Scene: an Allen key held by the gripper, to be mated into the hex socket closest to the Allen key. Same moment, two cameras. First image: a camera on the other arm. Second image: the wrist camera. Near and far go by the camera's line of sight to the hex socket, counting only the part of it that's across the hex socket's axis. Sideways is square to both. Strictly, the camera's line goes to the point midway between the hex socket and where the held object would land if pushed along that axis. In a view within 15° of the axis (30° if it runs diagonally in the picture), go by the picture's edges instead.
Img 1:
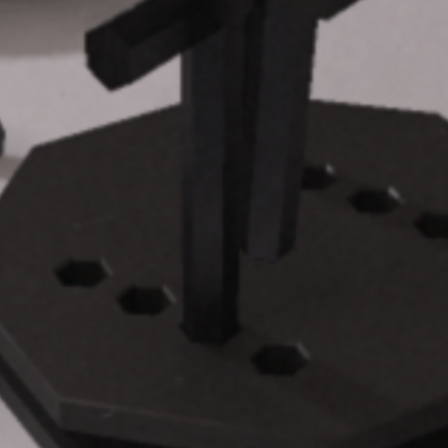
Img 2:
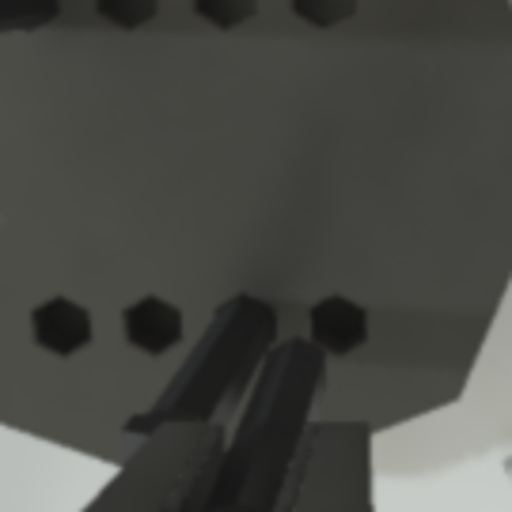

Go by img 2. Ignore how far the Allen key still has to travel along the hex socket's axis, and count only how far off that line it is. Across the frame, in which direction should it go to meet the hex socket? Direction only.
right
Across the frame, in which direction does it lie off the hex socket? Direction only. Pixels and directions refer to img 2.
left
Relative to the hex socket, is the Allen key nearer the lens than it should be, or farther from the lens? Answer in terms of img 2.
Farther
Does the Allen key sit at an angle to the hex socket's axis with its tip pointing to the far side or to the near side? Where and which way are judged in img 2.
Far side
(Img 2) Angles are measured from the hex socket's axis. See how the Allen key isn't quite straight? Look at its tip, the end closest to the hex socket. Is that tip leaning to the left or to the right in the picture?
Left
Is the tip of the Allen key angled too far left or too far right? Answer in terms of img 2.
Too far left
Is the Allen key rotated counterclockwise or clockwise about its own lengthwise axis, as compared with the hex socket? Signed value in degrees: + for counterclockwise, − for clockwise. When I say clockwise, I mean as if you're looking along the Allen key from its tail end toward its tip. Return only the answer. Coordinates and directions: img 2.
0.0
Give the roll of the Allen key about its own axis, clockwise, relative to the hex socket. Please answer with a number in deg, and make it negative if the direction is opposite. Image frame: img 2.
0.0
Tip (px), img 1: [264, 248]
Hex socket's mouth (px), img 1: [279, 357]
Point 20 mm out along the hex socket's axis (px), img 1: [285, 229]
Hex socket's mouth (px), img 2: [337, 324]
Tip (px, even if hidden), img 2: [298, 365]
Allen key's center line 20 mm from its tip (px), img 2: [280, 419]
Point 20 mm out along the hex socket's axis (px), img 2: [319, 372]
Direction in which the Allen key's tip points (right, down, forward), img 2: [-0.05, -0.28, 0.96]
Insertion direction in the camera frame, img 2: [-0.01, -0.30, 0.95]
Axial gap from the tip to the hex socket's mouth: 16 mm
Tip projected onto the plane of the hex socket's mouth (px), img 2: [314, 327]
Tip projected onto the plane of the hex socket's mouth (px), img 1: [260, 350]
